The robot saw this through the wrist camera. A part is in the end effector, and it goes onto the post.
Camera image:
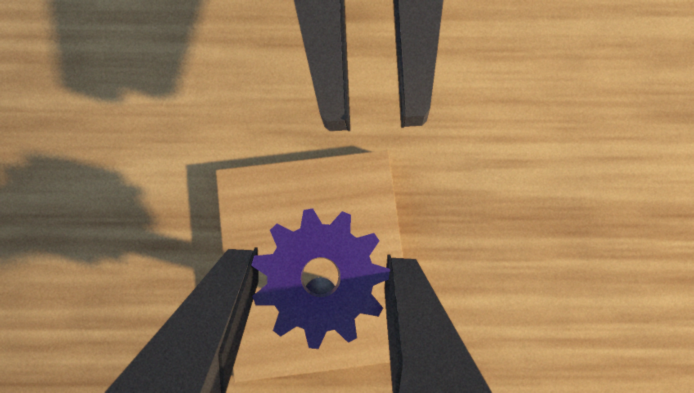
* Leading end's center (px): (320, 276)
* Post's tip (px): (320, 294)
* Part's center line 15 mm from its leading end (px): (320, 277)
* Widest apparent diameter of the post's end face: 34 px
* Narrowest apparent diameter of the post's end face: 33 px
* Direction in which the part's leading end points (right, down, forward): [-0.06, 0.13, 0.99]
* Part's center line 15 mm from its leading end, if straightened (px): (318, 276)
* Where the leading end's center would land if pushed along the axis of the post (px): (321, 276)
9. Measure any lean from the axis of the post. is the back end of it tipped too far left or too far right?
right
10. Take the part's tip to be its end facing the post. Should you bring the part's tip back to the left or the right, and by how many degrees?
The right, 2°
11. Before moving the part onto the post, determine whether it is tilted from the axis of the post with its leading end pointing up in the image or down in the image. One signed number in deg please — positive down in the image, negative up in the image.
-1
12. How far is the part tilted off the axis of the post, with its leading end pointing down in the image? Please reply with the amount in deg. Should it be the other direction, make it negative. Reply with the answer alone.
-1
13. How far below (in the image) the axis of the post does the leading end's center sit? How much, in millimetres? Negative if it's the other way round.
-5.2
